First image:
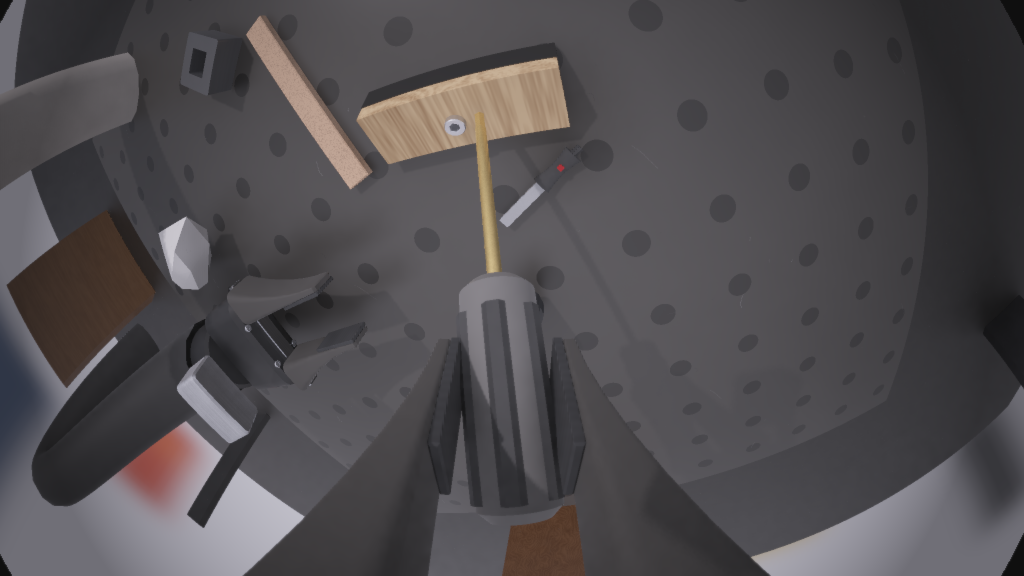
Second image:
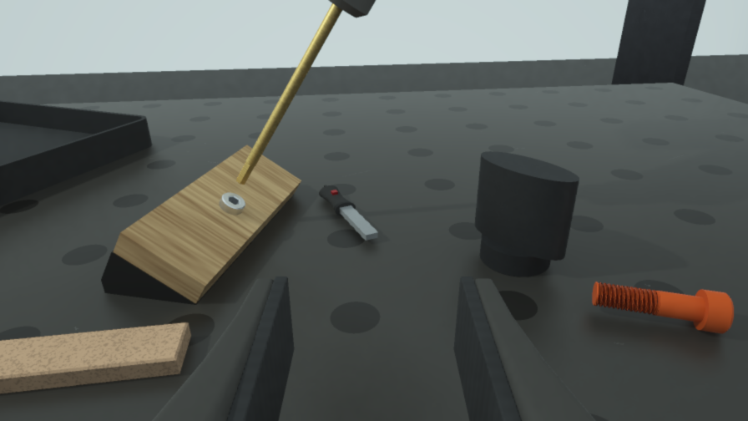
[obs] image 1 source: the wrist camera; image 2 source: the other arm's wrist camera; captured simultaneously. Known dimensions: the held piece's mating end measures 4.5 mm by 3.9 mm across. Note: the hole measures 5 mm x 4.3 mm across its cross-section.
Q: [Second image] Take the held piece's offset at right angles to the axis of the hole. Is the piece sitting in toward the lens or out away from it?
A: out
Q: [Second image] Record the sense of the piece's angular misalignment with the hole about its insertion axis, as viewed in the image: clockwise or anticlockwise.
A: clockwise
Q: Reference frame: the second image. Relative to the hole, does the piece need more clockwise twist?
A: No.
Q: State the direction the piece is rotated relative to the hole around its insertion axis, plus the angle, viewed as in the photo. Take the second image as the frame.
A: clockwise, 15°
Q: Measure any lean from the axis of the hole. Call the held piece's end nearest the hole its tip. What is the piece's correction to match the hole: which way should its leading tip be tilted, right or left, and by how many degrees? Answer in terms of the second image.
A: Right, 2 degrees
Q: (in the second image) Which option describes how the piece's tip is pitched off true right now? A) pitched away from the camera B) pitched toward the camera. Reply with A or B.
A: B
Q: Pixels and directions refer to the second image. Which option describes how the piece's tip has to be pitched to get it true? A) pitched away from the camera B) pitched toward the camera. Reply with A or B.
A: A
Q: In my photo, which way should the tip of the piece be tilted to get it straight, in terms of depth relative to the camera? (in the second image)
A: Away from the camera
